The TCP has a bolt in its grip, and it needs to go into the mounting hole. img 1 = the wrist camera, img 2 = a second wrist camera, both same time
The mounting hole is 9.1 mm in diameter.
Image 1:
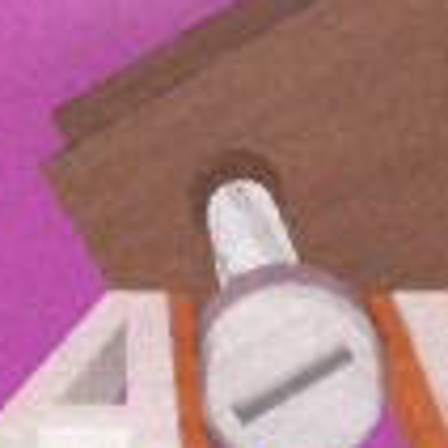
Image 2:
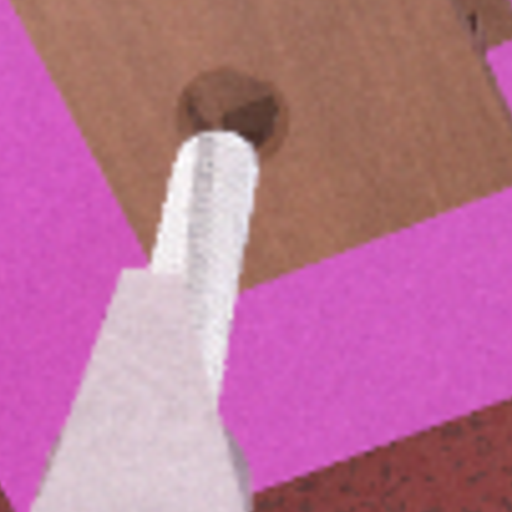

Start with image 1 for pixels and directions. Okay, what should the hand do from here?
It's lined up and straight, so guide it straight in.
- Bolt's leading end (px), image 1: [240, 213]
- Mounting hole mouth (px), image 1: [236, 197]
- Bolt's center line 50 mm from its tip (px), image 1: [286, 360]
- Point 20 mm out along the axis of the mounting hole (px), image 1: [249, 241]
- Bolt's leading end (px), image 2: [217, 165]
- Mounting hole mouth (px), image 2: [232, 118]
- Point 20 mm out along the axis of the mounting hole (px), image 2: [210, 221]
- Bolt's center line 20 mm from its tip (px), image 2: [193, 277]
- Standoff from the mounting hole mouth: 9 mm
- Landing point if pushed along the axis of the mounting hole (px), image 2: [227, 119]
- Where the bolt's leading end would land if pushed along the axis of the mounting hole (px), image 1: [235, 194]
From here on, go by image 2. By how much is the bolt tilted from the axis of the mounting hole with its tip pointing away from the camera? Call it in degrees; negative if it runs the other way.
0
